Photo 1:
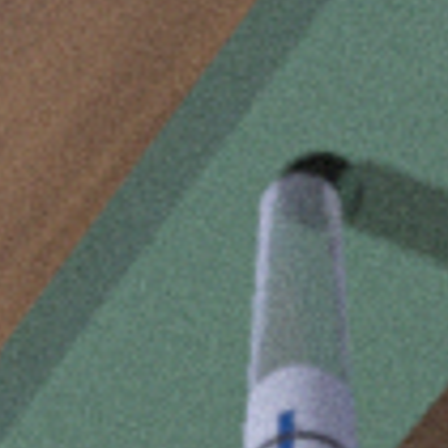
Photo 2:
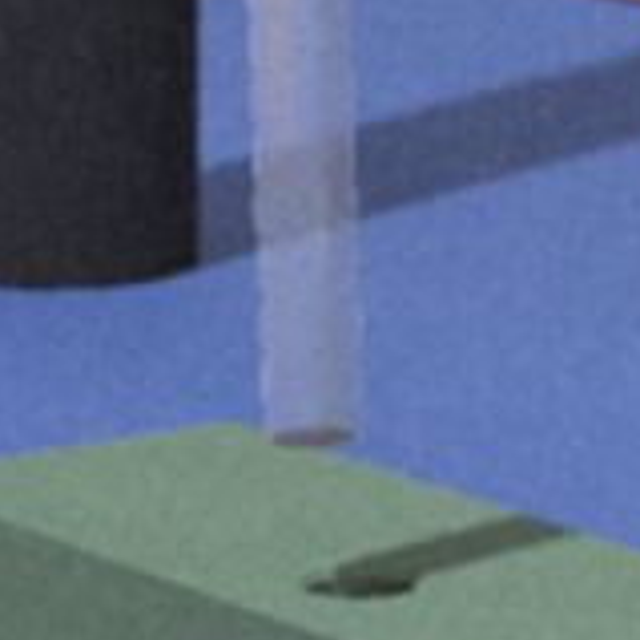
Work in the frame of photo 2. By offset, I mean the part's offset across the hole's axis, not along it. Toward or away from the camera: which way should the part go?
Away from the camera
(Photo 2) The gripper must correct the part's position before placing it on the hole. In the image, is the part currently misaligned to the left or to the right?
To the left
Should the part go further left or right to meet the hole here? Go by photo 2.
right
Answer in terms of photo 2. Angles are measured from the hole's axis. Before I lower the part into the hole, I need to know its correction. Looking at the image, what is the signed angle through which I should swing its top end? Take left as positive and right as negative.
-2°
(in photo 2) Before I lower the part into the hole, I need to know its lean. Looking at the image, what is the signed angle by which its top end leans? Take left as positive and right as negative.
2°
